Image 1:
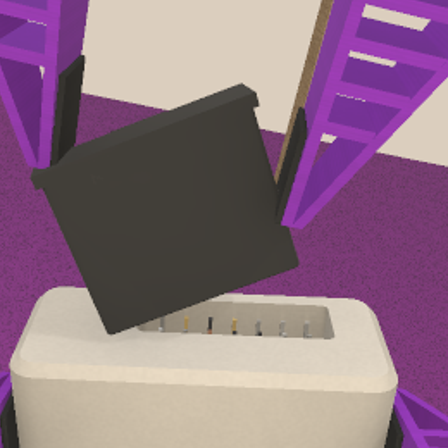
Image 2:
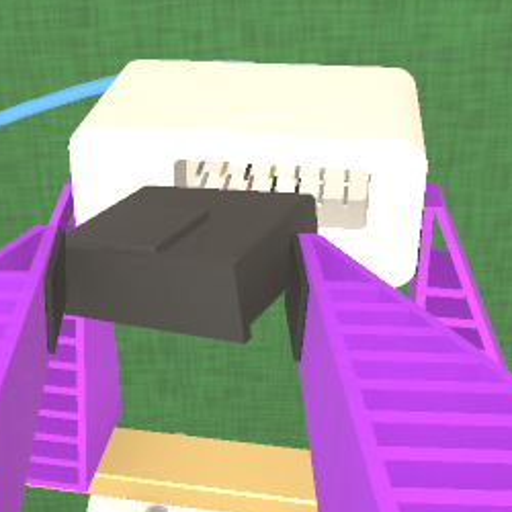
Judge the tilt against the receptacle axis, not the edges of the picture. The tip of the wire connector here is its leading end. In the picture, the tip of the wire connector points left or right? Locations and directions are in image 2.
right

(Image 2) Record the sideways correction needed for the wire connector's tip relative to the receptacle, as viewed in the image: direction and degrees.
Left, 21°

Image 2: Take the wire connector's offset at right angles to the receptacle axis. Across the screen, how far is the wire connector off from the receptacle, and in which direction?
5.6 mm to the left

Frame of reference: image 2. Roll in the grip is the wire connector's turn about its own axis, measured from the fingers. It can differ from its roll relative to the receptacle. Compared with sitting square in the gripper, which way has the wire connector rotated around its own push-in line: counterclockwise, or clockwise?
It has rotated counterclockwise, by 12 degrees.

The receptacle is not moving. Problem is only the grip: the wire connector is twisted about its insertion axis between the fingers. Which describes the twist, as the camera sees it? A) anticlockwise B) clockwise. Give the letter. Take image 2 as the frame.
A

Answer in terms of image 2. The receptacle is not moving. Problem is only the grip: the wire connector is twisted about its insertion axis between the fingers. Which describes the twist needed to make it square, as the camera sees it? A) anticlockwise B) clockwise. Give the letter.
B

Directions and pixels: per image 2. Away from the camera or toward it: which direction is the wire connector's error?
Away from the camera.

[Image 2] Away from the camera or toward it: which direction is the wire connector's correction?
Toward the camera.

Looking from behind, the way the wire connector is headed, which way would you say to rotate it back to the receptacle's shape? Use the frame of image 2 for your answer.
Clockwise.

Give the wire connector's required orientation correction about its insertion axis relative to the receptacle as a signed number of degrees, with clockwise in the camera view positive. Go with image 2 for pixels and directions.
10°

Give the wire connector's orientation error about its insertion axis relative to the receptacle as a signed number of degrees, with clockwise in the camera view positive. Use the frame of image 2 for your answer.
-10°
